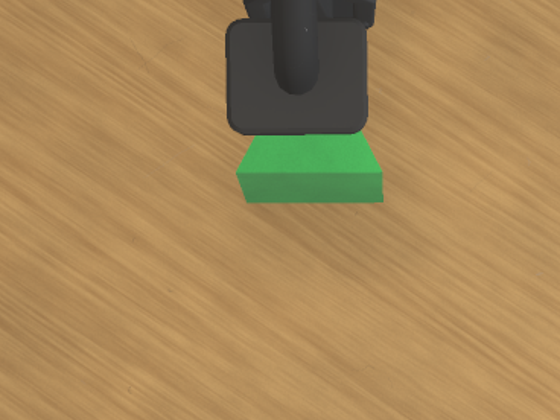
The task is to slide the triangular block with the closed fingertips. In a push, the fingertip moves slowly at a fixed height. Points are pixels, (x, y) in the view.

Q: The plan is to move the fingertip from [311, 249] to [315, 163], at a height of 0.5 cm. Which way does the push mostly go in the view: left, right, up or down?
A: up

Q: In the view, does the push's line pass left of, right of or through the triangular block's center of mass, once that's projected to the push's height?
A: Through it

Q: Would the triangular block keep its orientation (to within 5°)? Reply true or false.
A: true
